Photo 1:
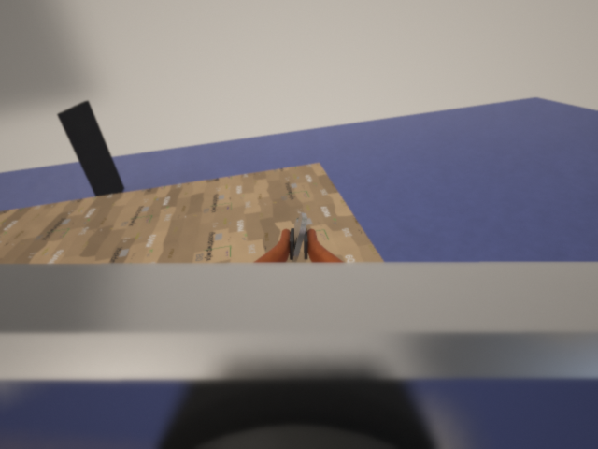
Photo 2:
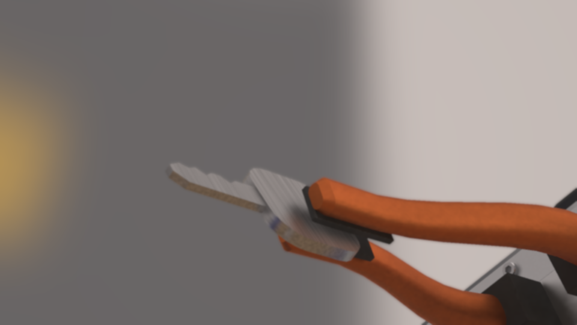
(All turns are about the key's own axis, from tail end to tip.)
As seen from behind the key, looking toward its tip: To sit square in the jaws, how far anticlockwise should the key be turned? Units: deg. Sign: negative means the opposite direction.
15
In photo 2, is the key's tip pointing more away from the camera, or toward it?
toward
